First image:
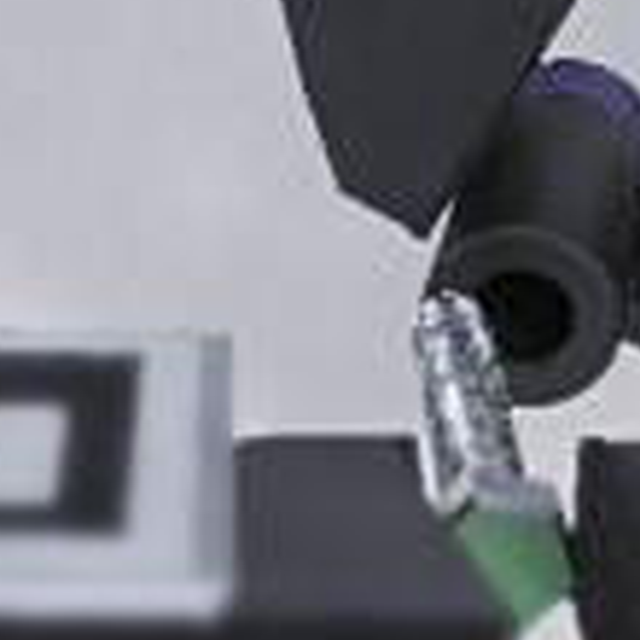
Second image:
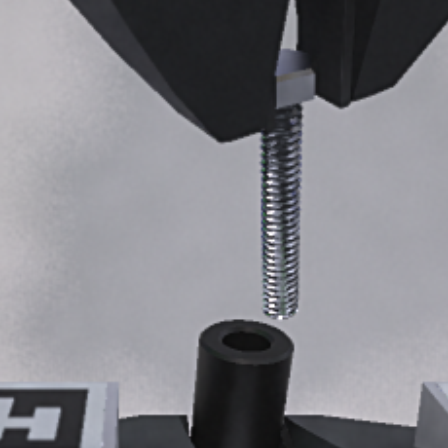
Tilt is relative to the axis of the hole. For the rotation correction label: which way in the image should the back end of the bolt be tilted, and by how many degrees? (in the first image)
Left, 10.7°

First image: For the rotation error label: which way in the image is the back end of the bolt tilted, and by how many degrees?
Right, 10.7°

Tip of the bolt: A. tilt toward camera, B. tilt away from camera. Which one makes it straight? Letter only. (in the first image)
A

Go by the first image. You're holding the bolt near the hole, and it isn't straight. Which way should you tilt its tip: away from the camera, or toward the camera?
toward

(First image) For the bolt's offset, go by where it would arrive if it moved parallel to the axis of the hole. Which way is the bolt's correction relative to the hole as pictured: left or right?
Right

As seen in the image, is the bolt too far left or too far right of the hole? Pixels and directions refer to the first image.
Too far left
